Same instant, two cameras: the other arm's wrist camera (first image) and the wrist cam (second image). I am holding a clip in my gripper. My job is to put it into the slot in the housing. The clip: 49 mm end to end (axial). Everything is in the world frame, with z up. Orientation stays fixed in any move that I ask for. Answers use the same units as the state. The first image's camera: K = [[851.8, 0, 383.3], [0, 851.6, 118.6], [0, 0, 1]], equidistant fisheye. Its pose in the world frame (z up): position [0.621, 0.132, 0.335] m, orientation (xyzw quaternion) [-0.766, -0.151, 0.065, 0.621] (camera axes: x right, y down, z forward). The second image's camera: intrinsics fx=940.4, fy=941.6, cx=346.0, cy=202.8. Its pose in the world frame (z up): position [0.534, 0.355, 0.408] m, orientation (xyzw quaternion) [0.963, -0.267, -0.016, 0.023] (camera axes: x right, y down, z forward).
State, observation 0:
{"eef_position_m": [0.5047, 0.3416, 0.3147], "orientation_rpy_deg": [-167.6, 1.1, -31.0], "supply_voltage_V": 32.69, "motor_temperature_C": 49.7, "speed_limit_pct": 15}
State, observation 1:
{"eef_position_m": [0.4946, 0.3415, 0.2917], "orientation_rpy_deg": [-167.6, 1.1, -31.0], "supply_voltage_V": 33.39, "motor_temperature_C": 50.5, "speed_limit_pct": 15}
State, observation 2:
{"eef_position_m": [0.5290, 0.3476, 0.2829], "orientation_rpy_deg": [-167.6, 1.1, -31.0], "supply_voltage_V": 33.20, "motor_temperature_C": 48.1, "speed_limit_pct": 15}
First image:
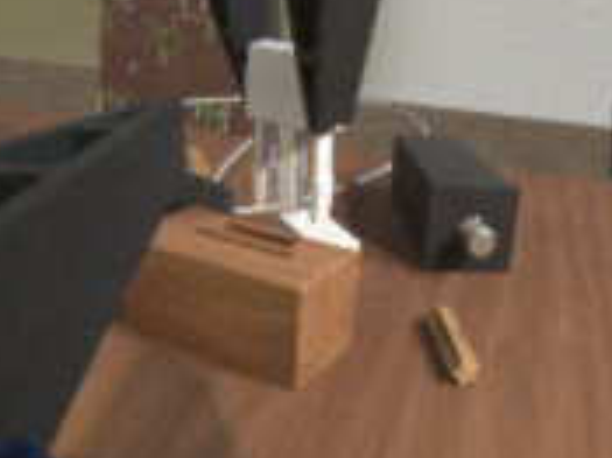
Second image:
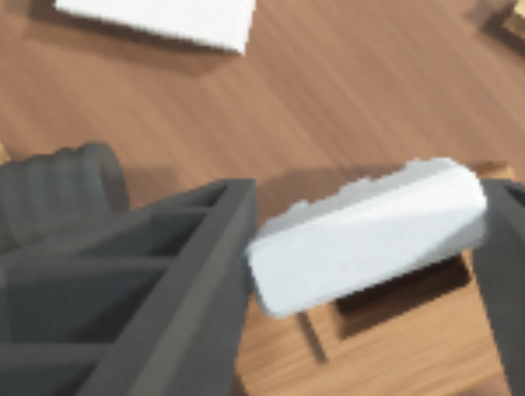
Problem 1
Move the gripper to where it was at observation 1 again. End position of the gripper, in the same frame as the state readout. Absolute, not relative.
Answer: [0.4946, 0.3415, 0.2917]
